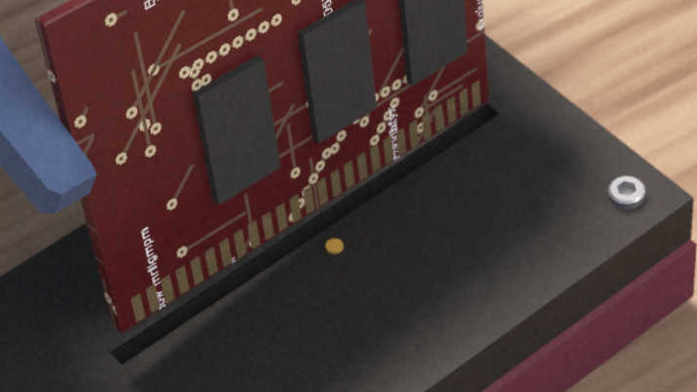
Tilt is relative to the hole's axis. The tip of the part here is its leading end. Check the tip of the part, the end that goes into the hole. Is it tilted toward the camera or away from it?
Toward the camera

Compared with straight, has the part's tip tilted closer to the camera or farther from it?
Closer to the camera.

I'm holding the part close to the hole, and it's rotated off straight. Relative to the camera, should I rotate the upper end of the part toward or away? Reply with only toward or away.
toward

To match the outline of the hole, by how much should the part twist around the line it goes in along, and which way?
Clockwise, 3°.

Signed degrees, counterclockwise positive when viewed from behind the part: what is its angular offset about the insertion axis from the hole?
+3

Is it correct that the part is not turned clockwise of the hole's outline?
Yes
